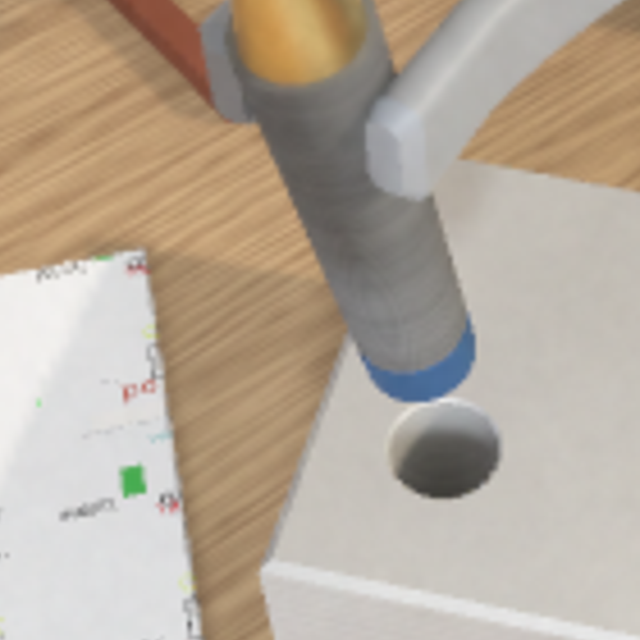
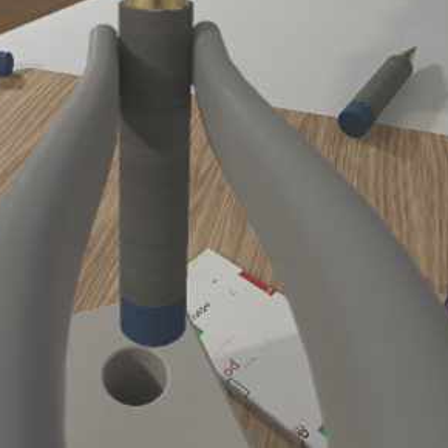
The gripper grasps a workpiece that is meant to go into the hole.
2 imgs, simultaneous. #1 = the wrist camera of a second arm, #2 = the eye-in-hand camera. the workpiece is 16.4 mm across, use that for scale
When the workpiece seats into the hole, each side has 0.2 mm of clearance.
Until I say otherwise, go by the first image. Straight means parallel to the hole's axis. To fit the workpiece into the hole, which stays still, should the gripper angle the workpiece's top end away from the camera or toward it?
Angle the top end 8 degrees away from the camera.
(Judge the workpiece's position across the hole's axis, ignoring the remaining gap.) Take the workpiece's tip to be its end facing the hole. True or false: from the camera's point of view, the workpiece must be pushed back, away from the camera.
False
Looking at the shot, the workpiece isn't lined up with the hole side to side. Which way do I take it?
Right
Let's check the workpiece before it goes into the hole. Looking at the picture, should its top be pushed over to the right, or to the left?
Right
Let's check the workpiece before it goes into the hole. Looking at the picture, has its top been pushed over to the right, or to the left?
Left
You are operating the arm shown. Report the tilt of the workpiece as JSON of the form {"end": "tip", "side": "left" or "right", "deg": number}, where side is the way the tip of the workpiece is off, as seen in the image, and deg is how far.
{"end": "tip", "side": "right", "deg": 7}
